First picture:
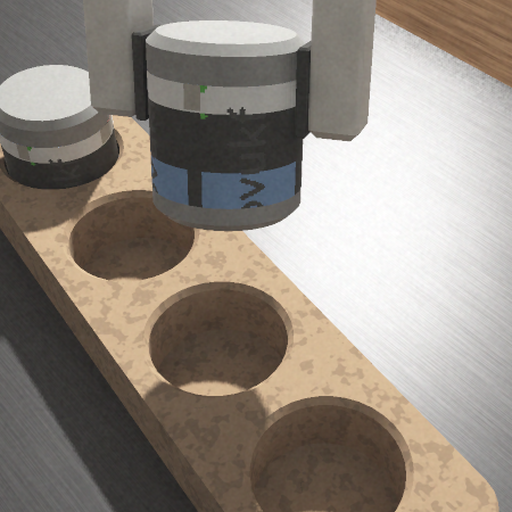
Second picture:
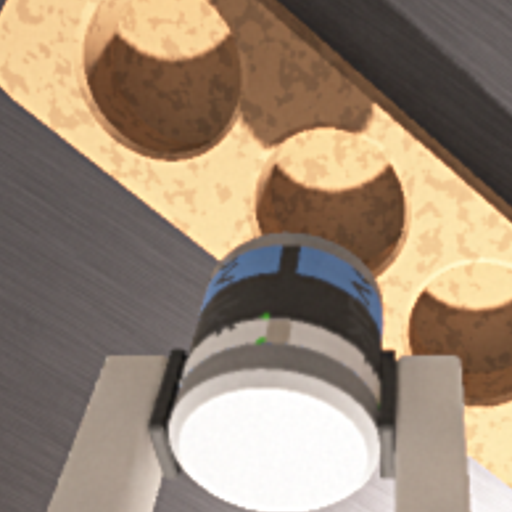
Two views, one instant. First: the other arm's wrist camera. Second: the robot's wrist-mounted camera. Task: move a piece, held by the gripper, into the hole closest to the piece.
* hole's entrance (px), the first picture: (218,335)
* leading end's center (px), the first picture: (227,206)
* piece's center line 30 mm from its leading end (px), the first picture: (226,71)
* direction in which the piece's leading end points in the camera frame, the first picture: [-0.05, 0.91, 0.42]
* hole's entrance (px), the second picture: (328,210)
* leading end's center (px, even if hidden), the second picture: (297,300)
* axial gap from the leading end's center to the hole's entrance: 33.6 mm
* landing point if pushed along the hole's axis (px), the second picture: (327,252)
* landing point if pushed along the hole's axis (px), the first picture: (232,308)
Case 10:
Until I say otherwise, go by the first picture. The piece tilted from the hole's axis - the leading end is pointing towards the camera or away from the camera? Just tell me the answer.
towards
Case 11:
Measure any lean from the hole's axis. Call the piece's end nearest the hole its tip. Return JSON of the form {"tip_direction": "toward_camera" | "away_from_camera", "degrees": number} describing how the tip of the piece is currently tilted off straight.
{"tip_direction": "toward_camera", "degrees": 20}
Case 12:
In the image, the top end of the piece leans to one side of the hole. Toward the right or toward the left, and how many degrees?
Toward the right, 3°
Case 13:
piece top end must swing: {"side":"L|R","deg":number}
{"side":"L","deg":3}
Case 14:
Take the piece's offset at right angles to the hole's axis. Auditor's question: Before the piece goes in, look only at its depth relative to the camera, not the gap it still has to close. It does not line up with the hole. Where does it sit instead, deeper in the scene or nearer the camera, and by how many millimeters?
Deeper in the scene, 8.7 mm
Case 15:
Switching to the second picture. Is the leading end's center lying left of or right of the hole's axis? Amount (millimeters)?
left, 0.6 mm
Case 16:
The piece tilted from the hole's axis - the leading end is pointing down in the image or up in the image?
up
